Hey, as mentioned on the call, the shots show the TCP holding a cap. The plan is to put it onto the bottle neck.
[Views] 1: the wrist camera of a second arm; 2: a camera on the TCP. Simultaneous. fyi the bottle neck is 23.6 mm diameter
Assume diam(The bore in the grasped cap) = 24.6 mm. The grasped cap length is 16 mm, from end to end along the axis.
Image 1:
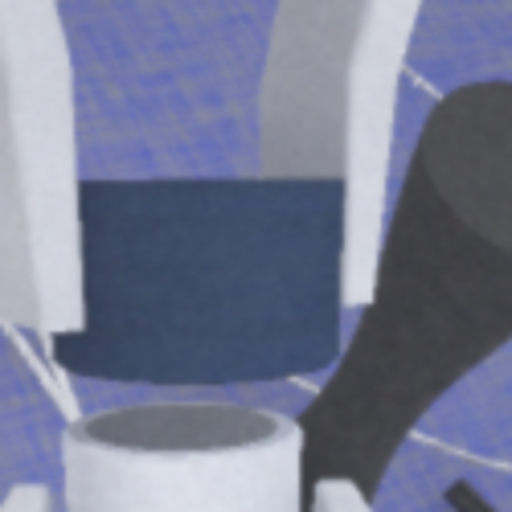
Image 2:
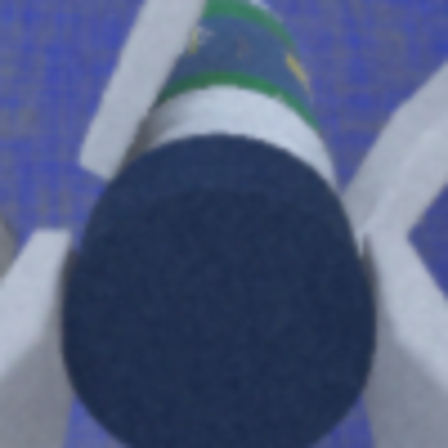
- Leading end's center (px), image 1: [195, 357]
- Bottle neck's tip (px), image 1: [181, 425]
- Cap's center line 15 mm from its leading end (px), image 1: [193, 192]
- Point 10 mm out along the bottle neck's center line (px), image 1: [180, 324]
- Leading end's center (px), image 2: [218, 263]
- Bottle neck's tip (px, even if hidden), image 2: [222, 253]
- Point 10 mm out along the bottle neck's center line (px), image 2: [223, 294]
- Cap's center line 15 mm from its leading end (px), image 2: [218, 332]
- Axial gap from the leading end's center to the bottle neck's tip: 7 mm
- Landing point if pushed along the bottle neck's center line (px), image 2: [218, 236]
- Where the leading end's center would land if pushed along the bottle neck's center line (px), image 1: [195, 429]
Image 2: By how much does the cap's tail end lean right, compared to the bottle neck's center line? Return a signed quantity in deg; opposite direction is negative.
0
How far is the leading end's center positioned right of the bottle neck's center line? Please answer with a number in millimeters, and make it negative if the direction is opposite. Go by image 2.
0
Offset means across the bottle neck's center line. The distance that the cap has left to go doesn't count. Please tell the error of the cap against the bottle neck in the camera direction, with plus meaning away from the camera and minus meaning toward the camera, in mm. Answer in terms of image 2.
-2 mm
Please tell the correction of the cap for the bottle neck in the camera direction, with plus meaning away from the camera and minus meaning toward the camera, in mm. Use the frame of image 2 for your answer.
+2 mm
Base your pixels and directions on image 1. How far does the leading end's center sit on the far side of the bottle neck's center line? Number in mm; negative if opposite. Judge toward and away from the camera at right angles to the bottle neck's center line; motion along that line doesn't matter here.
-1
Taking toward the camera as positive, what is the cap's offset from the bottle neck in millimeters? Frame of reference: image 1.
1 mm
